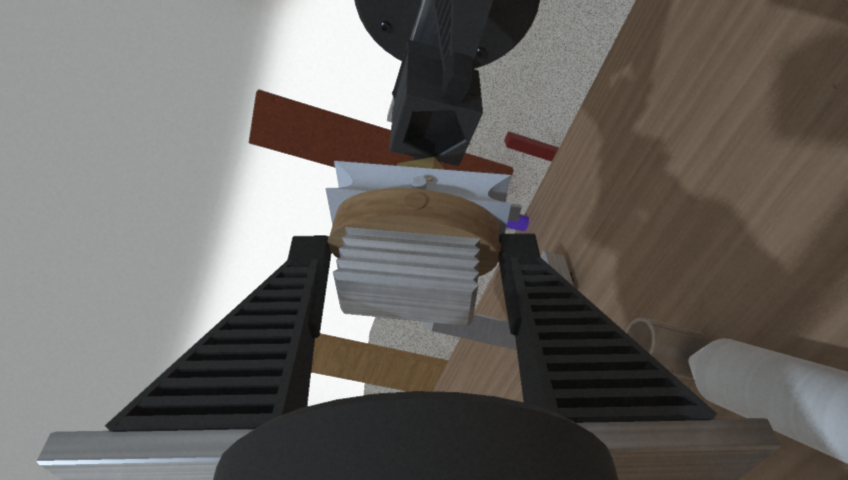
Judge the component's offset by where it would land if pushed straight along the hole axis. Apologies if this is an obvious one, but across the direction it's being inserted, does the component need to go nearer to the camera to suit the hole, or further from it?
nearer

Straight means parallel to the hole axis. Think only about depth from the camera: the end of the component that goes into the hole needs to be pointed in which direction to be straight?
Toward the camera

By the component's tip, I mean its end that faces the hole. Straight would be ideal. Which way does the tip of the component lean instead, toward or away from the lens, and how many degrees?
Away from the lens, 3°

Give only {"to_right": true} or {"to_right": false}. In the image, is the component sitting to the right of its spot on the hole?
{"to_right": false}

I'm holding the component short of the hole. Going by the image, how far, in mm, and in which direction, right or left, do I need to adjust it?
3 mm, right

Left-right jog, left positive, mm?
-3 mm

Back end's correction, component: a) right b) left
a

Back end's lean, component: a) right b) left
b

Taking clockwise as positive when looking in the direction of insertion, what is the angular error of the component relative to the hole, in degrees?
-15°
